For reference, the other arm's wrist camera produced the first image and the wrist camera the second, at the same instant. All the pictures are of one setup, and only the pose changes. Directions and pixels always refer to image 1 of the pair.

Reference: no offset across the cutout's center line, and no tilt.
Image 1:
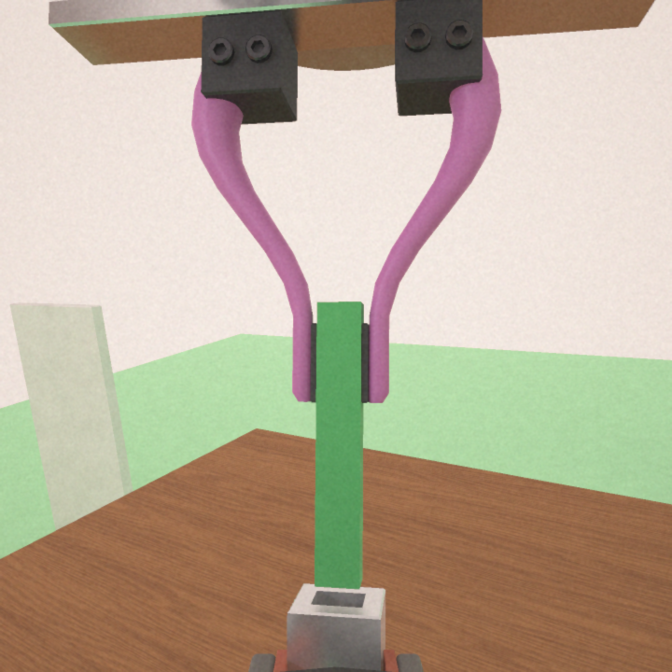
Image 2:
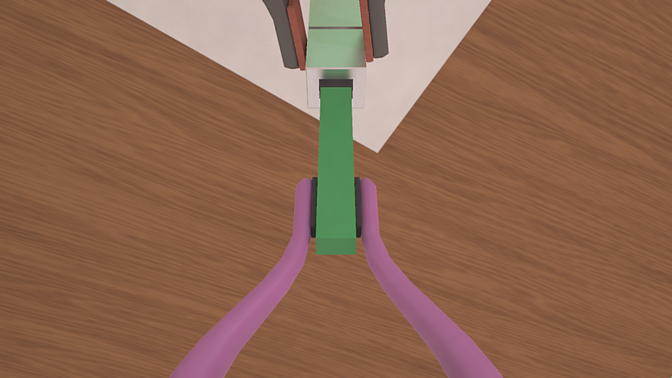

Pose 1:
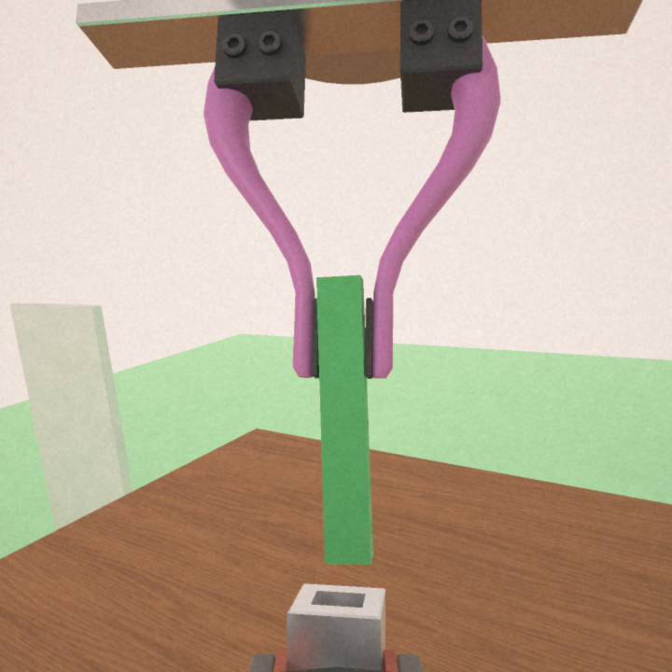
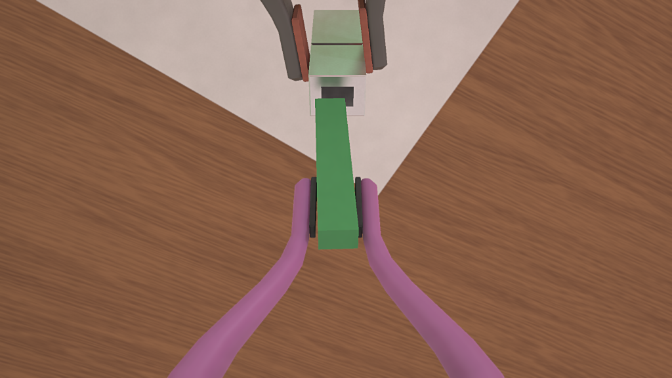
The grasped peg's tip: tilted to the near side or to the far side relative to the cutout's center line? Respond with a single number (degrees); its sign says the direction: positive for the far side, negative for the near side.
-1
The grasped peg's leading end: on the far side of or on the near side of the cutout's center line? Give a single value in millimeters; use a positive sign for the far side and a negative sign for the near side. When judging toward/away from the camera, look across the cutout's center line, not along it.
-1.5
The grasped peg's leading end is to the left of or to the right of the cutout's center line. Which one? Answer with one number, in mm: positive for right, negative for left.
2.1
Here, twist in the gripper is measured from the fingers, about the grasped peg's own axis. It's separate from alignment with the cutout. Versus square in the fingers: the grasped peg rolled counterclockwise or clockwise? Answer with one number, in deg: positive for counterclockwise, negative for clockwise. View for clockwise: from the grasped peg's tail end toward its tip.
0
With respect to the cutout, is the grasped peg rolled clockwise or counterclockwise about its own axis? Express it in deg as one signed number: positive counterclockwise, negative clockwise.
0
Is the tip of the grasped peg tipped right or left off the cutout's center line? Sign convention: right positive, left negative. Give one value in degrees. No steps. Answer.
2

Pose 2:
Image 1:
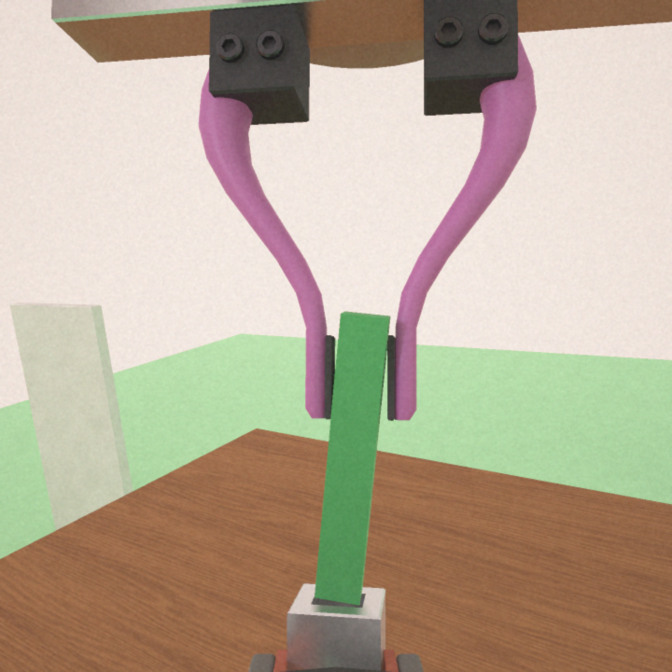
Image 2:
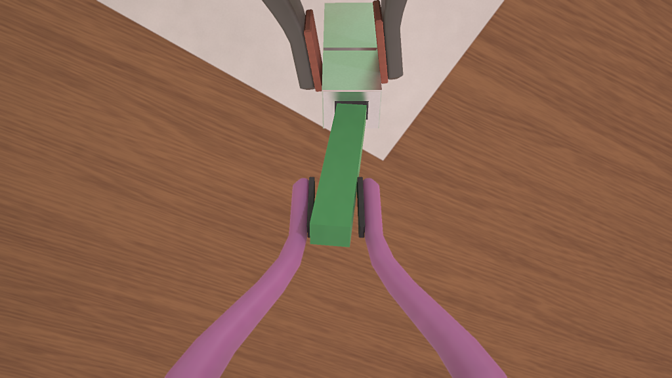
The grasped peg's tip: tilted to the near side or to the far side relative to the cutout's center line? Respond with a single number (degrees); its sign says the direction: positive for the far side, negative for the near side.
10
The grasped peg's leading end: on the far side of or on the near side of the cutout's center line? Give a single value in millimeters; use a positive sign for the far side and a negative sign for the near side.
0.0
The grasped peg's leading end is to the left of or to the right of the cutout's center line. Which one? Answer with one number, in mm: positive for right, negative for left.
0.0
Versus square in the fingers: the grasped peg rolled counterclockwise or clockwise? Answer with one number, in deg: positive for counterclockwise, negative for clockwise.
-1
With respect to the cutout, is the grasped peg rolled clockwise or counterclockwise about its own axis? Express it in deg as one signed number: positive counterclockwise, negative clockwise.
0
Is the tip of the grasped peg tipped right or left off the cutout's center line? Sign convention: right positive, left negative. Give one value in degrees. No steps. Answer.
-5

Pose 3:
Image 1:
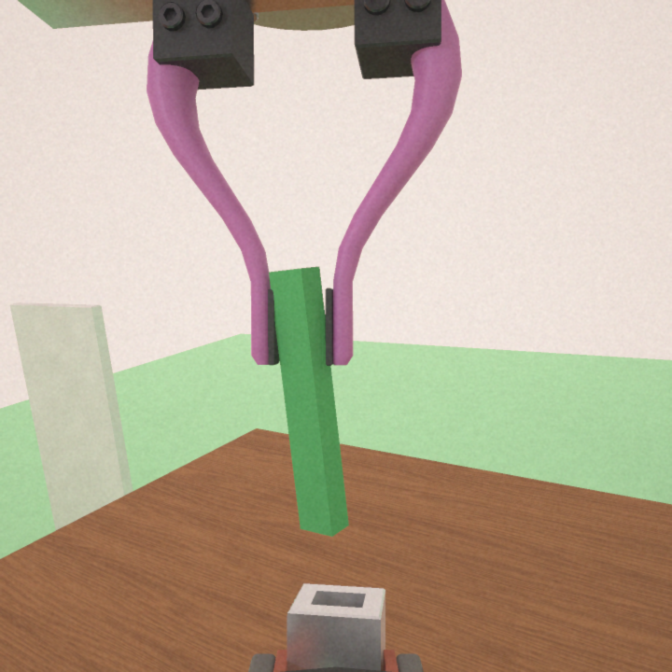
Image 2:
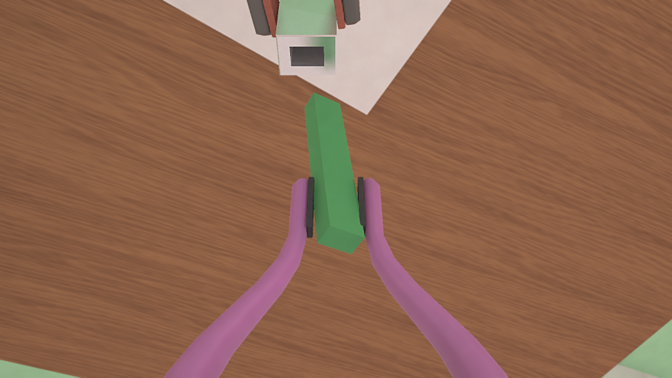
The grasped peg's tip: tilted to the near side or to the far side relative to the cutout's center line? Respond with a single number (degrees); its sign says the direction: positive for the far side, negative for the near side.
9
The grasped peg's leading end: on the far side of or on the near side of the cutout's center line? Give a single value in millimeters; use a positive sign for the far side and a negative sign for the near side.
10.2
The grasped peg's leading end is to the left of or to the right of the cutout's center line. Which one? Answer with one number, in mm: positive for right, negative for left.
-3.2
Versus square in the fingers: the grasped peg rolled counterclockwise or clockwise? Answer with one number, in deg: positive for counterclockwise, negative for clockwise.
-30
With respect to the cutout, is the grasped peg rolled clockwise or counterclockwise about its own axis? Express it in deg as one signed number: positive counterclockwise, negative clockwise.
-30
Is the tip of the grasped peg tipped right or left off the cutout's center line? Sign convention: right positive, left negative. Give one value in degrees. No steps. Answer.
7

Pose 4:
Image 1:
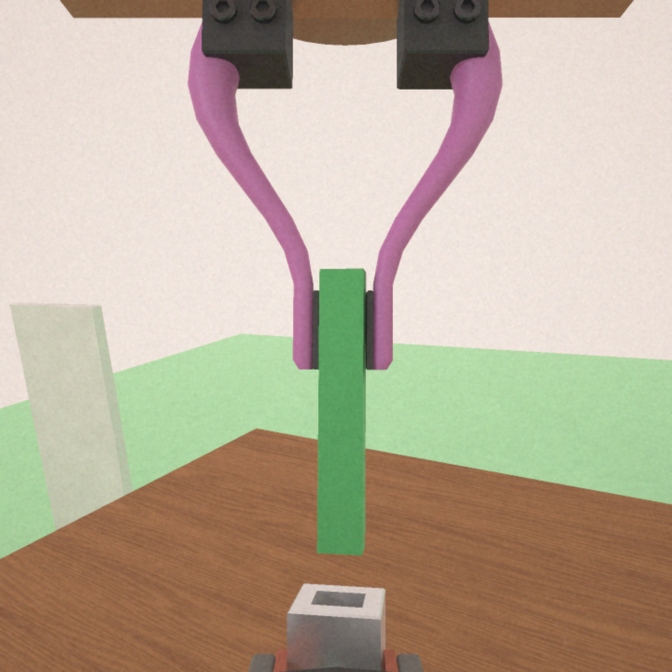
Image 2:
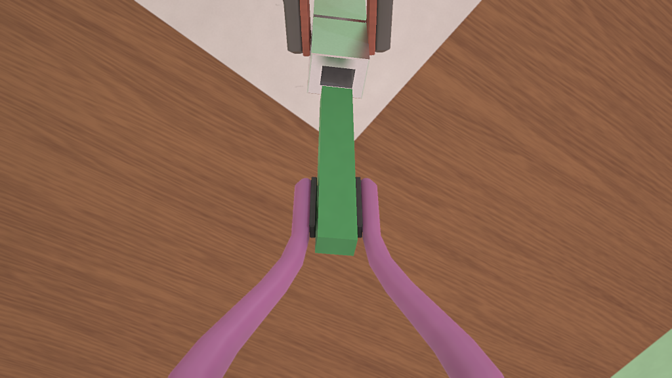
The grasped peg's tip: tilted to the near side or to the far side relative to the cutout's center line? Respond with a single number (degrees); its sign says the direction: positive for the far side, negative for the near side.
0
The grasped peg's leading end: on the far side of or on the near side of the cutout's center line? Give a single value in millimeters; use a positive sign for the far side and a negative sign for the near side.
-0.4
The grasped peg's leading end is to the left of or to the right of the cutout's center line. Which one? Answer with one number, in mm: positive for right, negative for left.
0.5
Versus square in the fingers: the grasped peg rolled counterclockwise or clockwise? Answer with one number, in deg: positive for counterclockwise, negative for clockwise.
-7
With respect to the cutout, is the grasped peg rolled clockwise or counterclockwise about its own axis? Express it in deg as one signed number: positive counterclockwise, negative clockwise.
0
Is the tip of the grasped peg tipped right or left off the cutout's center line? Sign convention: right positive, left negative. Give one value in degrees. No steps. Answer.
0
